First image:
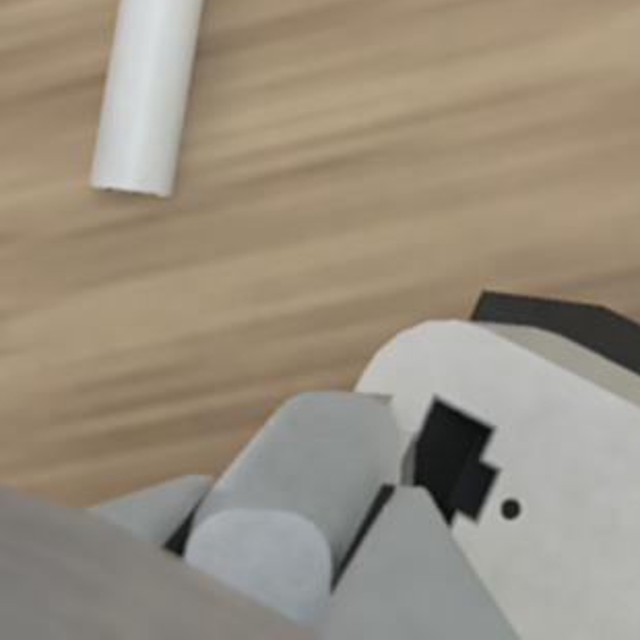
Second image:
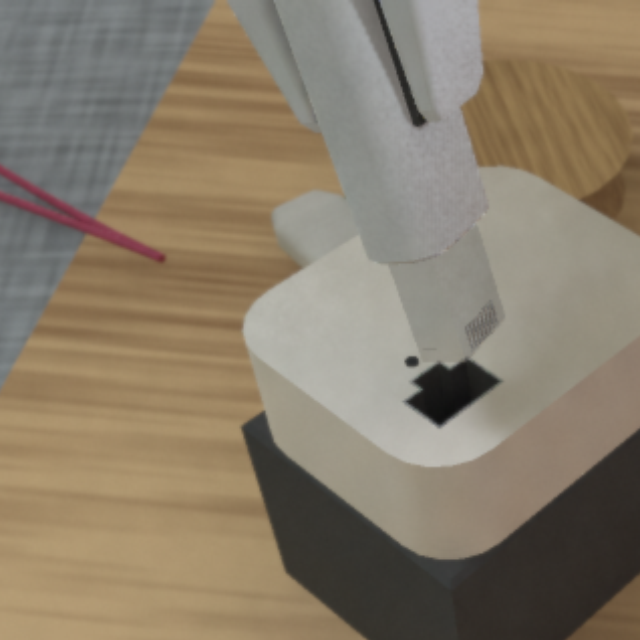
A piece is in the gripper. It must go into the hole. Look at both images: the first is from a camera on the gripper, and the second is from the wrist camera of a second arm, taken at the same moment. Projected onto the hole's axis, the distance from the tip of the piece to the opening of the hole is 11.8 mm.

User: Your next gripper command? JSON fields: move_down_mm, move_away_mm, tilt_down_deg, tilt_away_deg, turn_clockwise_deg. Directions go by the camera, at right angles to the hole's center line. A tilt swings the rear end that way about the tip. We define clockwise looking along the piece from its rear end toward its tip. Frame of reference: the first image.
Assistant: {"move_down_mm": 1.8, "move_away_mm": -3.2, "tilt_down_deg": -12, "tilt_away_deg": 18, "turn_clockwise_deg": 20}
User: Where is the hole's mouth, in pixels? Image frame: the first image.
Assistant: (439, 469)
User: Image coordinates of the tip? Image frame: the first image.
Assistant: (355, 454)
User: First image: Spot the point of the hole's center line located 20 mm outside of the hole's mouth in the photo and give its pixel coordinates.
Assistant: (348, 475)
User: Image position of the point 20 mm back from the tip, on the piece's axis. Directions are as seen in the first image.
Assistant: (323, 507)
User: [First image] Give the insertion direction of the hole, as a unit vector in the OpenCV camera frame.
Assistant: [0.32, 0.21, 0.93]
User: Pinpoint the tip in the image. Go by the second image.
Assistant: (465, 341)
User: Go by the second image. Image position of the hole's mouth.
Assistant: (453, 391)
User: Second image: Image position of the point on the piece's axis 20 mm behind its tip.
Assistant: (417, 195)
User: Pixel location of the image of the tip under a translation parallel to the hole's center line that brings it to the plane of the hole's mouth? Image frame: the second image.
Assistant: (471, 404)
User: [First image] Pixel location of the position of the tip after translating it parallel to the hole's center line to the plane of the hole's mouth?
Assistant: (408, 452)
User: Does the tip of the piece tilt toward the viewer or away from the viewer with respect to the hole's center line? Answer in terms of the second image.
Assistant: toward
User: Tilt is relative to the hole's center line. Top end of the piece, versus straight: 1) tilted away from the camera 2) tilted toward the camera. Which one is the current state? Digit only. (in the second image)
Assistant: 1
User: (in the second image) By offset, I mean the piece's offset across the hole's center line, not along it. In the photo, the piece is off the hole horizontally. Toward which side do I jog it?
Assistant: The left side
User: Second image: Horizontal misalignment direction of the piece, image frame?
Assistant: right
